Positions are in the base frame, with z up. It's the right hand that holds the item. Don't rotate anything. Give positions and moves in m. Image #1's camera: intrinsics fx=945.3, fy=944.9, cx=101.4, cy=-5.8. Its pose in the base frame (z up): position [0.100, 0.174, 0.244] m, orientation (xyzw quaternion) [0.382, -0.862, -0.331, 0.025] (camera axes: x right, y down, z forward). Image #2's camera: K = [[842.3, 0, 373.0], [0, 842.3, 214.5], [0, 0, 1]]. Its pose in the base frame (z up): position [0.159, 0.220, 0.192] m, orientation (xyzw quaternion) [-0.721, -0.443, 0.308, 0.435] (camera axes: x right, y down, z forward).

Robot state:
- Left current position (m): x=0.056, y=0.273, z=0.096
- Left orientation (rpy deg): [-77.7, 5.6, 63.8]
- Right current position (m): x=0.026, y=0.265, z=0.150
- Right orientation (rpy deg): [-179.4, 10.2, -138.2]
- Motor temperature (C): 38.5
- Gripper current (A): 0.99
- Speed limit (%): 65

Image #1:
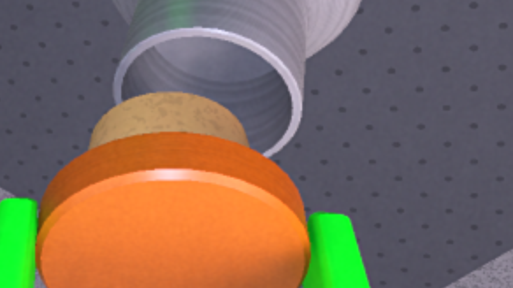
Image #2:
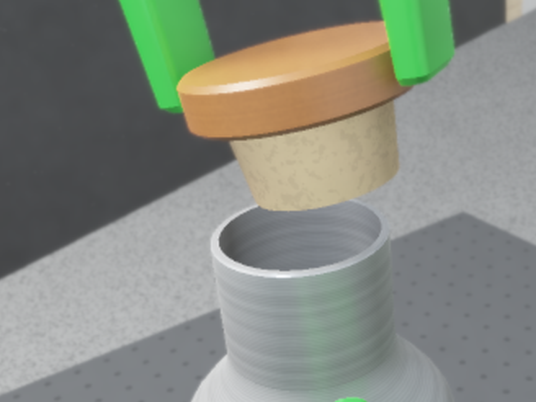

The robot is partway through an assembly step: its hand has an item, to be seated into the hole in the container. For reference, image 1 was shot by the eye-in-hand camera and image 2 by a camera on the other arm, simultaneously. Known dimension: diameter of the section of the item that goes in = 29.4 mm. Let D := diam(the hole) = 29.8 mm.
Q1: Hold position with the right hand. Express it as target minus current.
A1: x=0.000, y=0.000, z=0.000

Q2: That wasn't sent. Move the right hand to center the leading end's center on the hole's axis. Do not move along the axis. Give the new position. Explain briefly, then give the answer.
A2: Now at x=0.026, y=0.265, z=0.150
Move by x=-0.002, y=-0.006, z=0.000
x: 0.026 - 0.002 = 0.024
y: 0.265 - 0.006 = 0.259
z: 0.150 + 0.000 = 0.150
=> x=0.024, y=0.259, z=0.150
